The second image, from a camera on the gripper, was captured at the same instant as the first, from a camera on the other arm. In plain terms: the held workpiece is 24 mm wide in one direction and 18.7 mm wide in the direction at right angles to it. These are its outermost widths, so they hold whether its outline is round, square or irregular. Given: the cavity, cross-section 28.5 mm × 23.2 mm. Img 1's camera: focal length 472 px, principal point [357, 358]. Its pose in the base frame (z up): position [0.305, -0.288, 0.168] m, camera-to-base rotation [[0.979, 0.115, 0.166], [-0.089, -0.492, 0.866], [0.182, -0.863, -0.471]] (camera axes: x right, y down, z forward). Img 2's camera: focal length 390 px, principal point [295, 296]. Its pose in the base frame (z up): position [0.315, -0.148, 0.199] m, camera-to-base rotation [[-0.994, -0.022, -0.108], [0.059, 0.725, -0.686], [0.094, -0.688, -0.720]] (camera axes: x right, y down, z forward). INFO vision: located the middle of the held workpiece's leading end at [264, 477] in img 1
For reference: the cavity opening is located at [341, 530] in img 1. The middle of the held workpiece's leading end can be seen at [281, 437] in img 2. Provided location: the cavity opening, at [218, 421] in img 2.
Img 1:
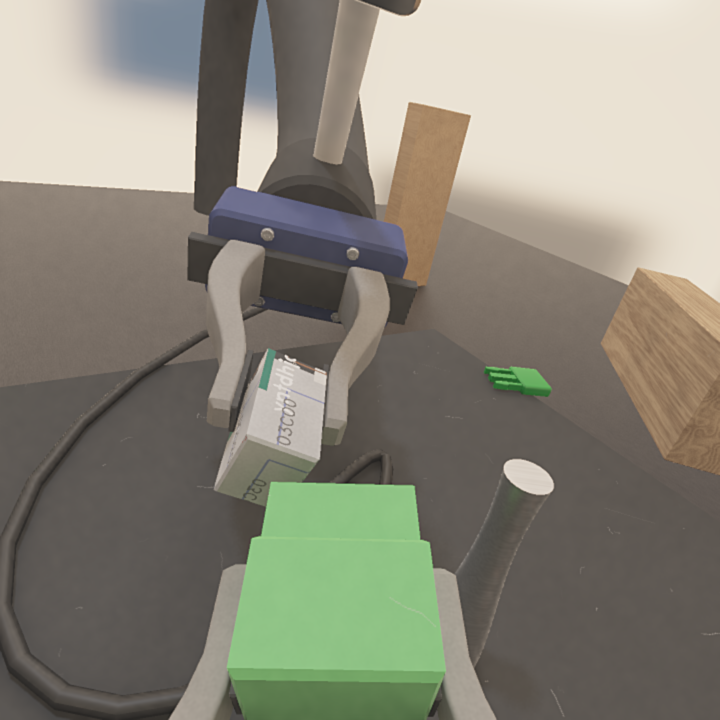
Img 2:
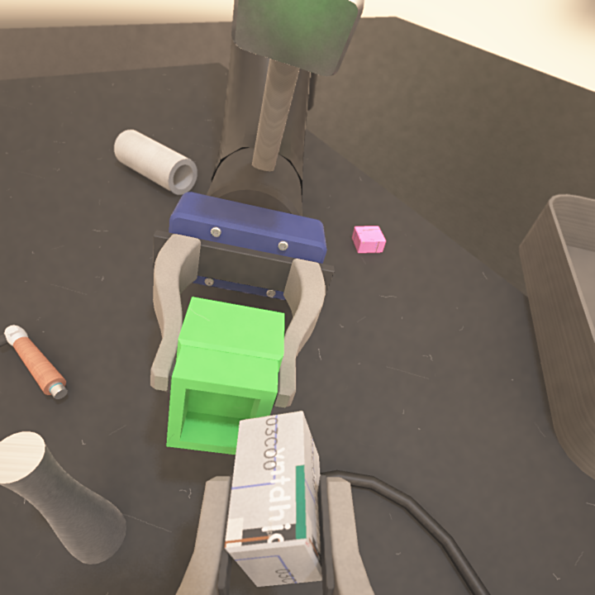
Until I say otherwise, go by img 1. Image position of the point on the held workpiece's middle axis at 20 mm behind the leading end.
[275, 419]

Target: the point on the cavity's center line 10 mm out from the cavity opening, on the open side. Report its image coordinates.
[342, 496]

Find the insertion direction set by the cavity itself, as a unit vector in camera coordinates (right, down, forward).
[0.00, 0.62, -0.79]

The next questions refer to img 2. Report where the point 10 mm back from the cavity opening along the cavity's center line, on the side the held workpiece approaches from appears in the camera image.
[213, 448]

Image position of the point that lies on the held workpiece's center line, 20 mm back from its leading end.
[280, 504]

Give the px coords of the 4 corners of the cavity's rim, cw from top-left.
[185, 388], [260, 399], [246, 449], [179, 441]

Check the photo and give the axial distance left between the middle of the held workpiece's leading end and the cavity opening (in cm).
0.87

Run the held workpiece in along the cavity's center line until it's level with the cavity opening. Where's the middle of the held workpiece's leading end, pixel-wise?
[281, 413]

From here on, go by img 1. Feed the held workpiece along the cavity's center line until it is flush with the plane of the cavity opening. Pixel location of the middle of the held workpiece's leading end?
[258, 507]

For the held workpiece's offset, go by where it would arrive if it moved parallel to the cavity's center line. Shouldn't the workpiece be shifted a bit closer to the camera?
No

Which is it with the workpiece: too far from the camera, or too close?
Too close to the camera, 6.8 mm.

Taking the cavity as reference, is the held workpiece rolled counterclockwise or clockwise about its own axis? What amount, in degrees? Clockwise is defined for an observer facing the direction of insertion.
26.7° counterclockwise

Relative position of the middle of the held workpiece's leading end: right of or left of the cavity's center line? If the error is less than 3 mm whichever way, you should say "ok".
Left

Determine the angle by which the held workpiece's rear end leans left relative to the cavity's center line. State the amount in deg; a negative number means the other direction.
0.0

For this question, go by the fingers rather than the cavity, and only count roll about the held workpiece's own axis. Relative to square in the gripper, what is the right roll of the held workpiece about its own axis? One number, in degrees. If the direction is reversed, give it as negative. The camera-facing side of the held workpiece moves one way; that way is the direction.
15.2
